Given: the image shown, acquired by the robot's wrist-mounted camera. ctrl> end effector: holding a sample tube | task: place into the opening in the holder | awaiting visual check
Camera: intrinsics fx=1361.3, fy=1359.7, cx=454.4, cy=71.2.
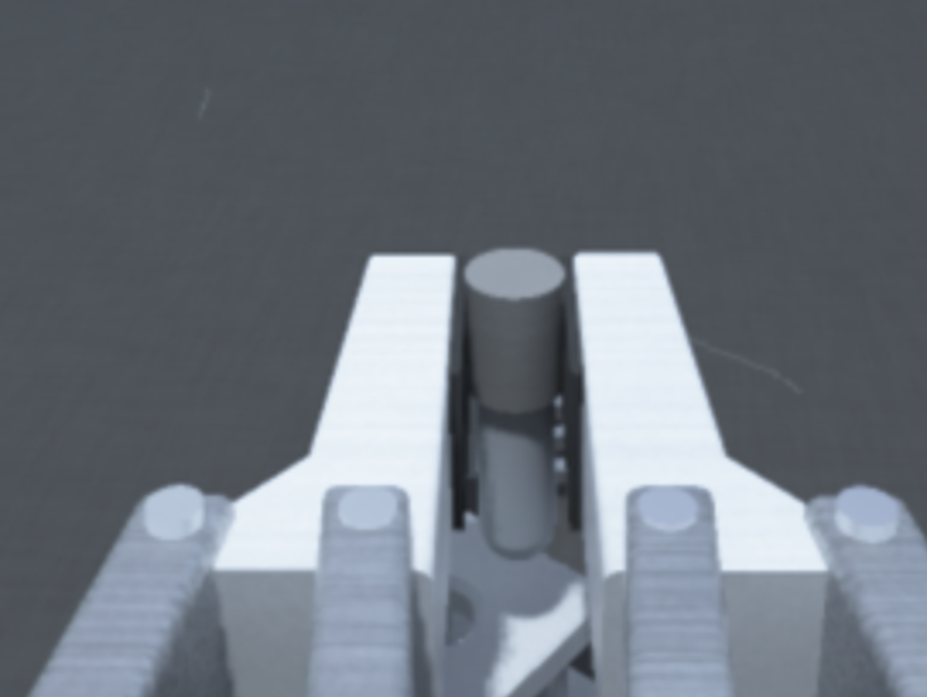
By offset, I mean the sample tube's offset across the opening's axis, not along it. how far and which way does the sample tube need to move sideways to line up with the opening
9.7 mm left
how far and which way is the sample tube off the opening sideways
9.7 mm right
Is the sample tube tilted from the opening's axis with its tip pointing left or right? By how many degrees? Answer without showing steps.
0°
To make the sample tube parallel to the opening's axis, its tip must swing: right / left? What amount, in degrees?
0°
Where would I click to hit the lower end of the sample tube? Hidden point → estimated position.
[517, 550]
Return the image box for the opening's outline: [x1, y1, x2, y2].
[393, 580, 475, 640]
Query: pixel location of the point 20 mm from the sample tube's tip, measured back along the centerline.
[515, 403]
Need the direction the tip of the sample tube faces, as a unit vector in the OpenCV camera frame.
[0.03, 0.93, 0.36]
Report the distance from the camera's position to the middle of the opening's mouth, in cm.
17.1 cm
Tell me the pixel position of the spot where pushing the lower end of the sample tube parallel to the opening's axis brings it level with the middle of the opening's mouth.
[518, 610]
